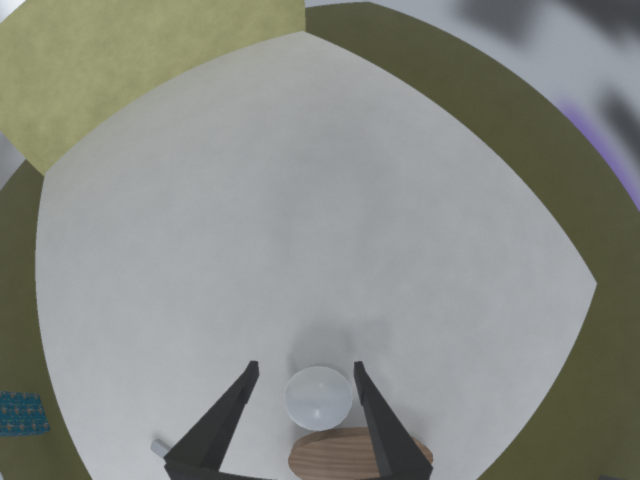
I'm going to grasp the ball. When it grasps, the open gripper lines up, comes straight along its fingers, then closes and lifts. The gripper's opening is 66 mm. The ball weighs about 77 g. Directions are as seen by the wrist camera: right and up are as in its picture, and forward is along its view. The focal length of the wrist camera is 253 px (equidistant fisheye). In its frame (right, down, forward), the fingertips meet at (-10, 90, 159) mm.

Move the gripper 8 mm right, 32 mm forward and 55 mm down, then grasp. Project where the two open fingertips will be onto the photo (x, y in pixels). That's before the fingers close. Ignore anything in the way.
(281, 403) and (355, 402)

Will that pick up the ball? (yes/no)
yes

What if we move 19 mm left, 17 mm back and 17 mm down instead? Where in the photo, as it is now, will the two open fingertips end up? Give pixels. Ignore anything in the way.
(228, 397) and (326, 402)

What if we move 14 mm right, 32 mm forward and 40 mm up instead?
(283, 303) and (368, 302)
